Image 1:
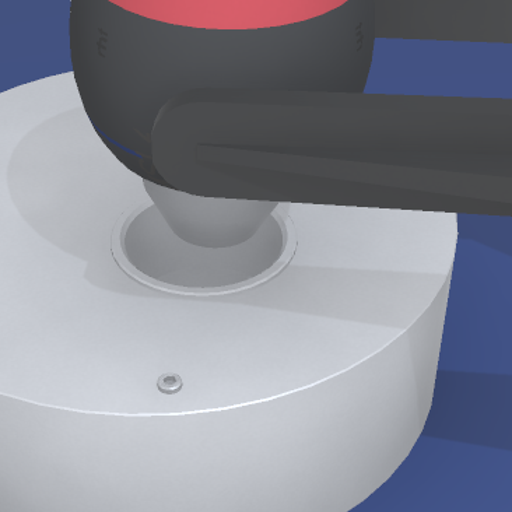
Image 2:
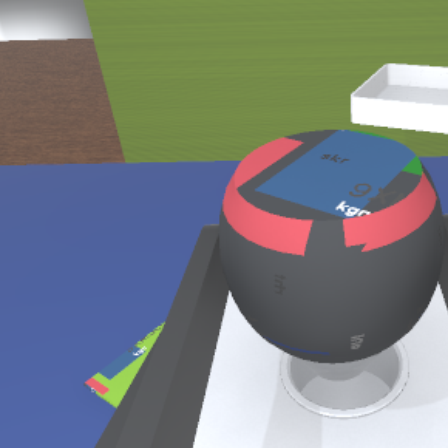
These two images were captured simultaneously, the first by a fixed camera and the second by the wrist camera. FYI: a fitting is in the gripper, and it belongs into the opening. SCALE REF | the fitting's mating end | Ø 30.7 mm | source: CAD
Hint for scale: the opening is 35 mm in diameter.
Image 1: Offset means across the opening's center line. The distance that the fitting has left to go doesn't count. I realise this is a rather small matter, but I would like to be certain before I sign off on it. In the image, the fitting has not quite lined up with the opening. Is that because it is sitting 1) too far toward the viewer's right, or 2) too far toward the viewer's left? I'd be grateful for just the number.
1
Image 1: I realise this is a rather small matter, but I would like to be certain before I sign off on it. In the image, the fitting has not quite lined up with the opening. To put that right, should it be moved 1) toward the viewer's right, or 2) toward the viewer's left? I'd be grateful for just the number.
2
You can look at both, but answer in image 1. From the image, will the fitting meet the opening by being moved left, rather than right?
Yes
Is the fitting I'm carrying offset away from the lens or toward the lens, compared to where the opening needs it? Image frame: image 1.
It's offset toward the lens.
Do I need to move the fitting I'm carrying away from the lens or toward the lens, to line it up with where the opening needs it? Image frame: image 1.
I need to move it away from the lens.
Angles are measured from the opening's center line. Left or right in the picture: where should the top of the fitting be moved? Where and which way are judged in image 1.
Left
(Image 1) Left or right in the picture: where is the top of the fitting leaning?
Right
